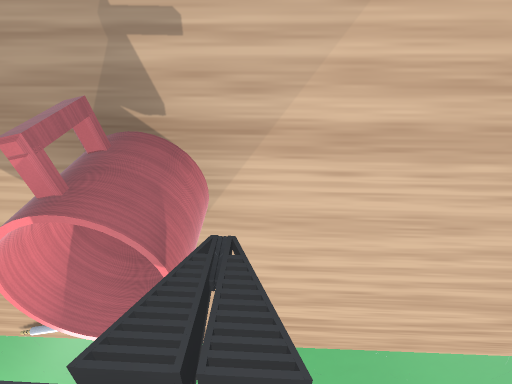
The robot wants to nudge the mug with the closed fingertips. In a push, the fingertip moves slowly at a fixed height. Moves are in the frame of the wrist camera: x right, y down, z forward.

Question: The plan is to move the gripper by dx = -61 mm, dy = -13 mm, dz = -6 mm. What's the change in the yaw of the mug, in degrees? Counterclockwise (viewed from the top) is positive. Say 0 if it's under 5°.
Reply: 35

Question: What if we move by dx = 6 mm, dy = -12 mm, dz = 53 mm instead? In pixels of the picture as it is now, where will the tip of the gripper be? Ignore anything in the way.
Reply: (242, 208)

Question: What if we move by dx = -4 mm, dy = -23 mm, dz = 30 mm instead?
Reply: (221, 191)
